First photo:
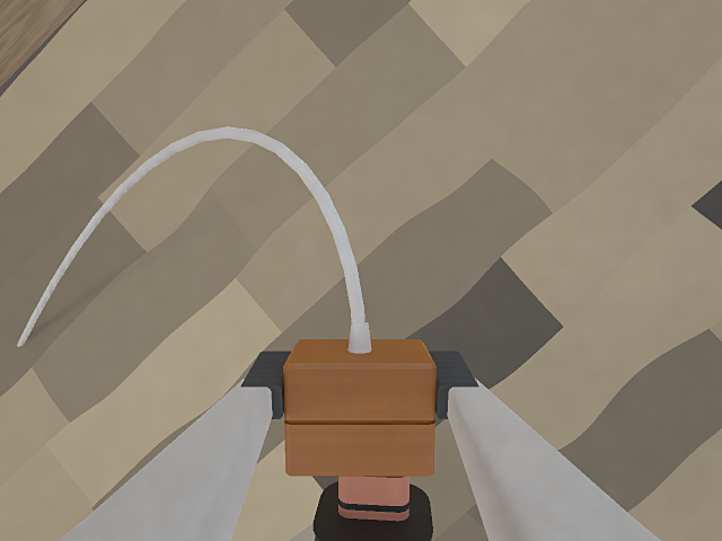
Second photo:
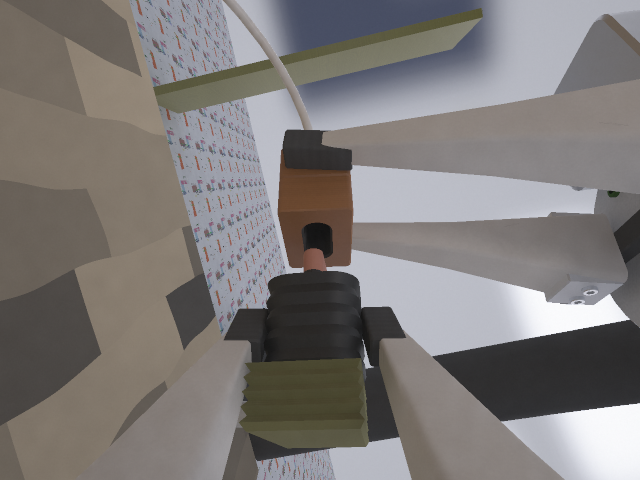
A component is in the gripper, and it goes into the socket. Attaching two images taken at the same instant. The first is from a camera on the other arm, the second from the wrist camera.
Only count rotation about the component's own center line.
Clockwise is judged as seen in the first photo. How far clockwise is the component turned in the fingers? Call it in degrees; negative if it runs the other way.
8
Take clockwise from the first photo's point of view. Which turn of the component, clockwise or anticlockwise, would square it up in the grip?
anticlockwise
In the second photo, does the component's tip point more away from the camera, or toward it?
away
